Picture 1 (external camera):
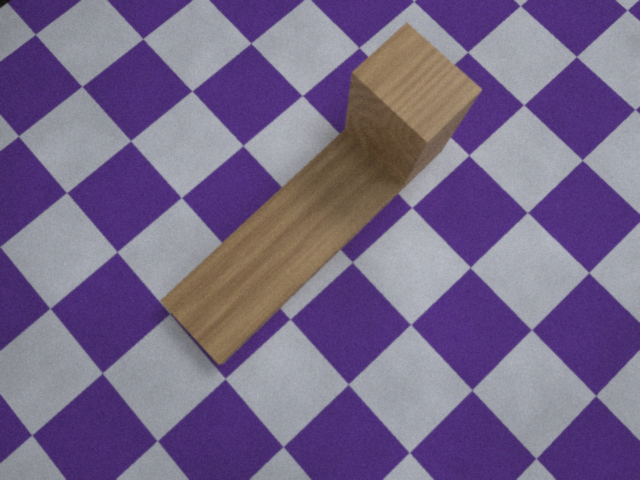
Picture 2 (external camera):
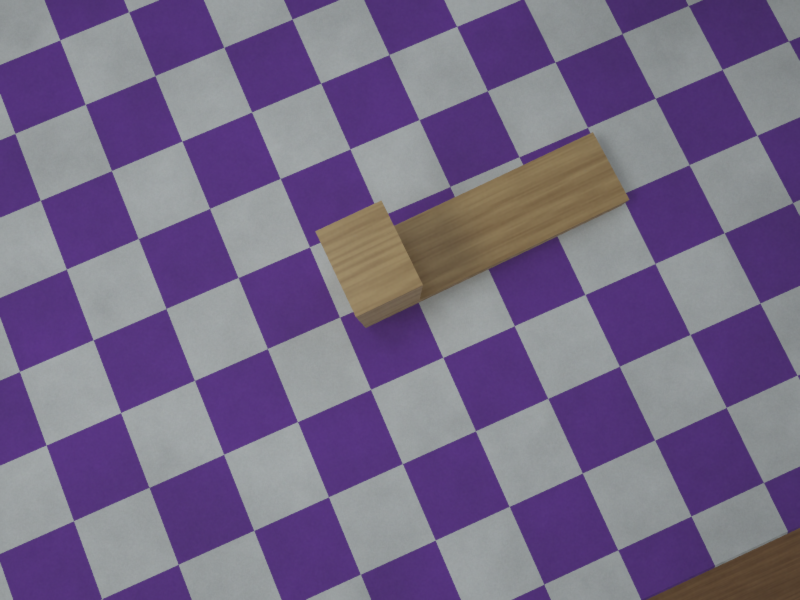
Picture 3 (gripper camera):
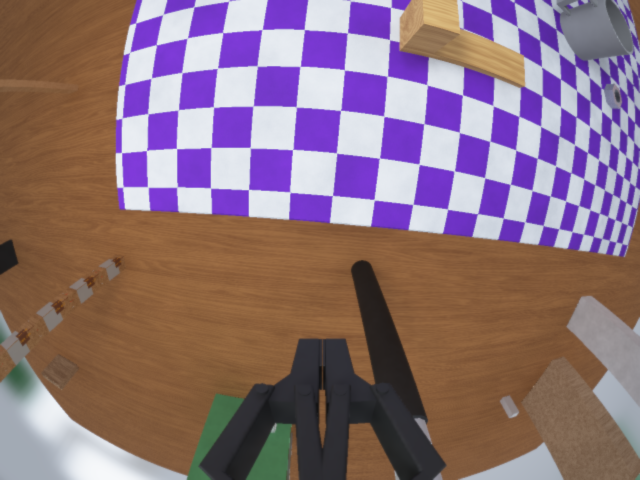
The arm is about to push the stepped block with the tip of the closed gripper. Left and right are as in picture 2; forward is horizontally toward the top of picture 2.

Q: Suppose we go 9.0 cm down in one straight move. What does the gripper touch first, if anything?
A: Nothing
